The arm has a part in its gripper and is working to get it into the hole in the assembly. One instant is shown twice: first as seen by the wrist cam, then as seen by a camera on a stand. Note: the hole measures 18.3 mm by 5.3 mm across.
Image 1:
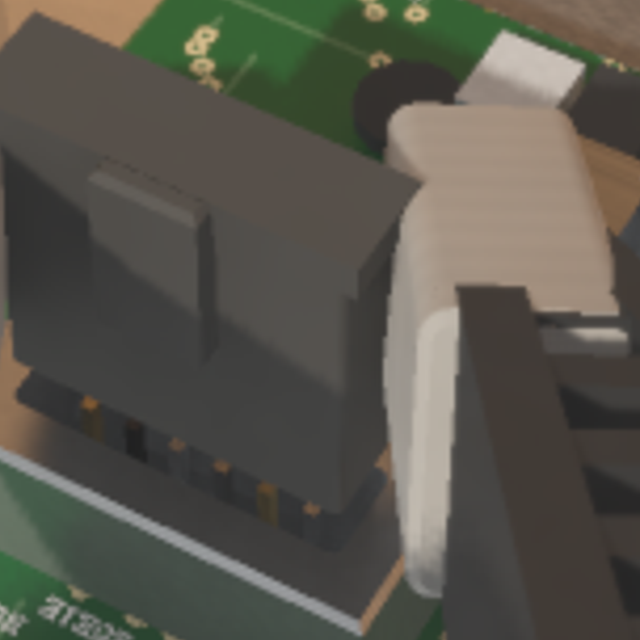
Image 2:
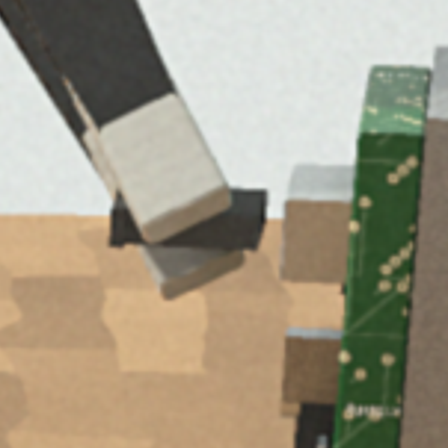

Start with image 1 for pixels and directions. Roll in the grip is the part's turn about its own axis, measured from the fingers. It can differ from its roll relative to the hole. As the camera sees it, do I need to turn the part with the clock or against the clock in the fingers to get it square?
against
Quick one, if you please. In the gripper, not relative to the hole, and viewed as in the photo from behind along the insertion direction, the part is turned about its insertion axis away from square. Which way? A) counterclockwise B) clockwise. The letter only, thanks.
B
